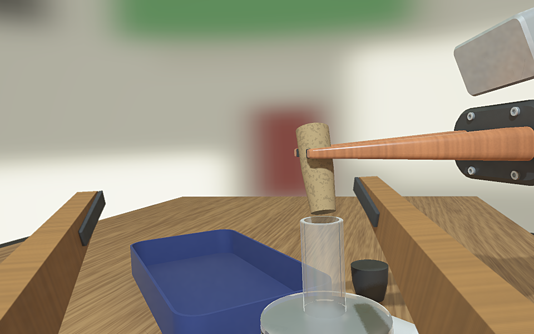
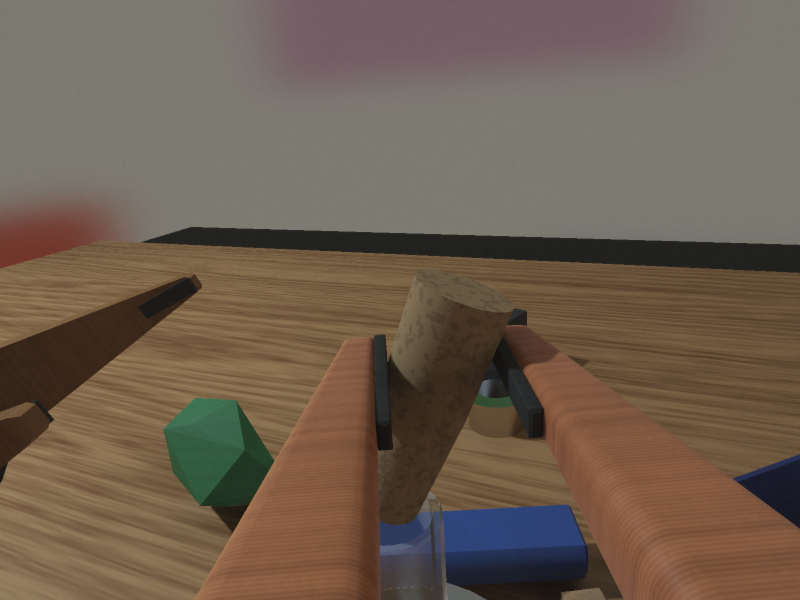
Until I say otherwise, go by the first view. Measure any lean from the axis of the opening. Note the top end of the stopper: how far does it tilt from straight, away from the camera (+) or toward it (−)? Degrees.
21°
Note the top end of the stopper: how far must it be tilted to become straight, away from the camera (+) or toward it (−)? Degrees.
-21°
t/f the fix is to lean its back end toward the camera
true
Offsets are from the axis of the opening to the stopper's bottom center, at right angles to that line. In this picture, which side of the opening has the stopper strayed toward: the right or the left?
It has strayed toward the right.
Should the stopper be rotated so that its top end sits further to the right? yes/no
yes
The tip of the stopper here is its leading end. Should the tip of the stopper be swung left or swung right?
It should be swung left.
